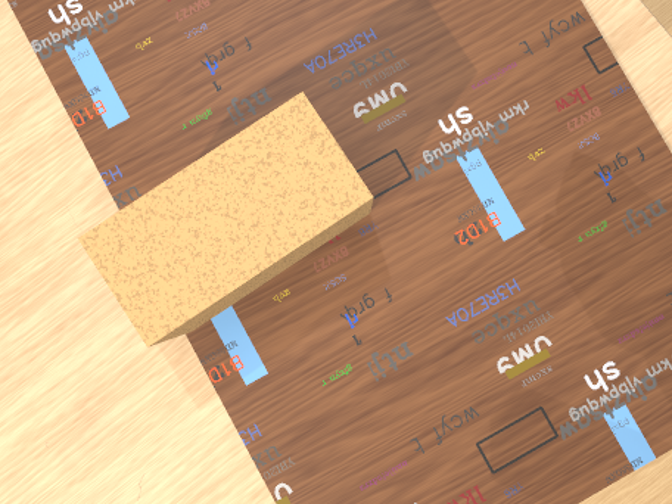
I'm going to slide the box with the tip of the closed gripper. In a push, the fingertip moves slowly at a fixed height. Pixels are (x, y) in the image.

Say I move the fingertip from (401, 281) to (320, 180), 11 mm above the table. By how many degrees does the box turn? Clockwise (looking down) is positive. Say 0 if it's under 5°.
-37
